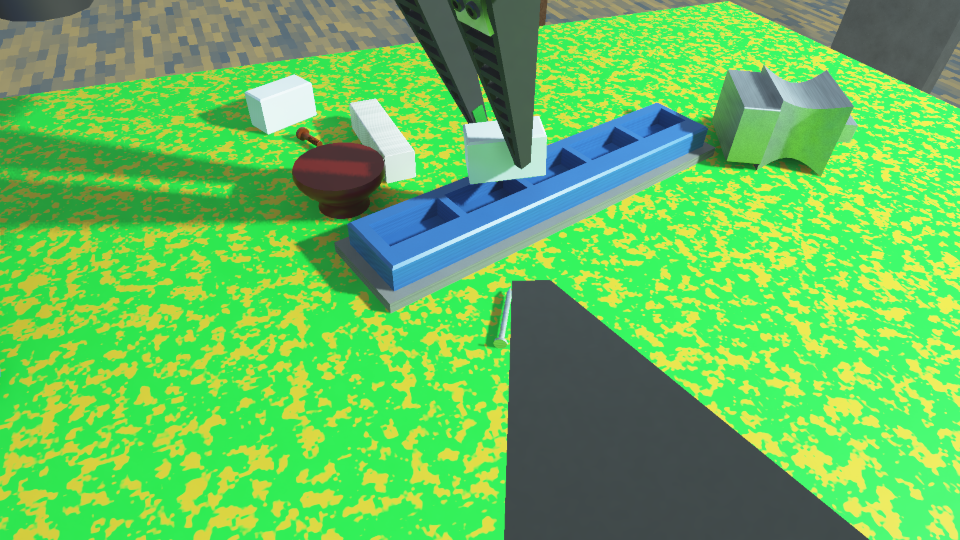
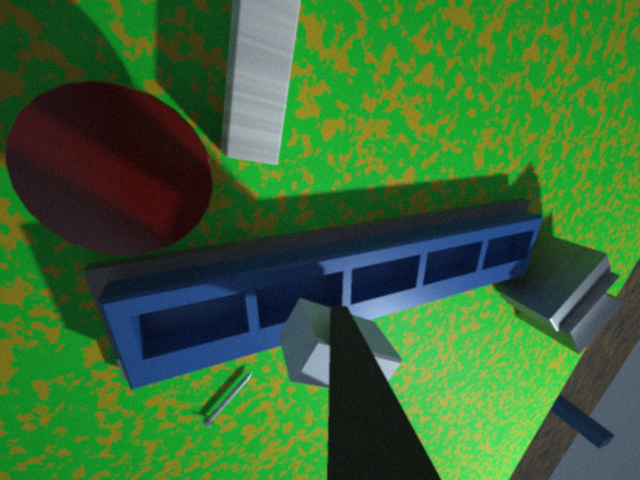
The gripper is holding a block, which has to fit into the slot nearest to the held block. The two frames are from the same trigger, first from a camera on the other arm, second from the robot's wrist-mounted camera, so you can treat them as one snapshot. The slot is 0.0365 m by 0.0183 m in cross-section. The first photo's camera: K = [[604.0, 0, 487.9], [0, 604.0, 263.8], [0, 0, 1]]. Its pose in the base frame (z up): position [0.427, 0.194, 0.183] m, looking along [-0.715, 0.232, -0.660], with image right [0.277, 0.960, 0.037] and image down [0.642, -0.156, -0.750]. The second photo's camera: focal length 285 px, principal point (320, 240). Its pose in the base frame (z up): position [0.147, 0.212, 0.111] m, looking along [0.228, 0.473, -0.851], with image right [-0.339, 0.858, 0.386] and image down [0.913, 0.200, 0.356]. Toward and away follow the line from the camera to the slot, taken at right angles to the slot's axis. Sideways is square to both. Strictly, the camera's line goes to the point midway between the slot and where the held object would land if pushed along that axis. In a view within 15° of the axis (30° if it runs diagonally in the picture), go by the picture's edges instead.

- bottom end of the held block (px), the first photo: (505, 170)
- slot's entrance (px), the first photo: (486, 191)
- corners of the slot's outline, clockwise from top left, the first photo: (444, 194), (503, 170), (527, 187), (467, 213)
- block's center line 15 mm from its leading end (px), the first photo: (504, 143)
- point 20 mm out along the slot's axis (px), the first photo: (488, 154)
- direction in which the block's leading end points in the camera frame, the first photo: [0.04, 0.71, 0.71]
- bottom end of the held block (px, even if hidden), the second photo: (328, 326)
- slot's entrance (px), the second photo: (302, 299)
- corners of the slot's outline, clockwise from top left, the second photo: (255, 289), (343, 270), (342, 307), (259, 329)
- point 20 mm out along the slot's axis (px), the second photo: (321, 329)
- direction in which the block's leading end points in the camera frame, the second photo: [-0.29, -0.37, 0.88]
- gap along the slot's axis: 13 mm
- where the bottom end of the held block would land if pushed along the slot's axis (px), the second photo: (316, 308)
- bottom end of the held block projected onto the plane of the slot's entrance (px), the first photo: (503, 193)
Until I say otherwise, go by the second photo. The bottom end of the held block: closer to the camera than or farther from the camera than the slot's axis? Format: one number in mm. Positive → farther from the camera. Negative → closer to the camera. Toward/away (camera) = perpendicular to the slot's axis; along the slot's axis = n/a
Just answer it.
8
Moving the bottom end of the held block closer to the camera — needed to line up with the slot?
yes
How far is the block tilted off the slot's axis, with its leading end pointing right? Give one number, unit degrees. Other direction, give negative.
5
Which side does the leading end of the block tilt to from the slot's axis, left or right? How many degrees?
right, 5 deg
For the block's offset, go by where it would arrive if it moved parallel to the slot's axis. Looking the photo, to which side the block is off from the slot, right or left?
Right
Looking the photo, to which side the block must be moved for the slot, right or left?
Left
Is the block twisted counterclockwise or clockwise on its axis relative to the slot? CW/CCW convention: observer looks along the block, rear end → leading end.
clockwise
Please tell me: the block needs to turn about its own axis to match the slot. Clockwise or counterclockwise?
counterclockwise
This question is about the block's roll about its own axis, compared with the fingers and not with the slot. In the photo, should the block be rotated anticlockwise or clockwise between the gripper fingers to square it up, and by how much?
It should be rotated 30° anticlockwise between the fingers.
